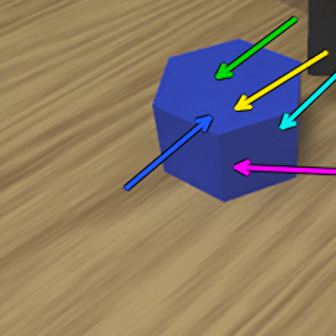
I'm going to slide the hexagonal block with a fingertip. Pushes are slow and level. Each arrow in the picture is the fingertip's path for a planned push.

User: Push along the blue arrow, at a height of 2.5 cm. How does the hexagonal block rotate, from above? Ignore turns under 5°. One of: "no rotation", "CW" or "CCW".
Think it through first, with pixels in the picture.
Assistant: The push goes from (126, 187) to (209, 118).
In the picture, it goes mostly right.
The center of mass is at (232, 117). Projected to the push's height, it's at (230, 101).
The push's line passes through the center of mass.
Pushing right, through the center of mass, slides it with almost no turn.
Answer: no rotation
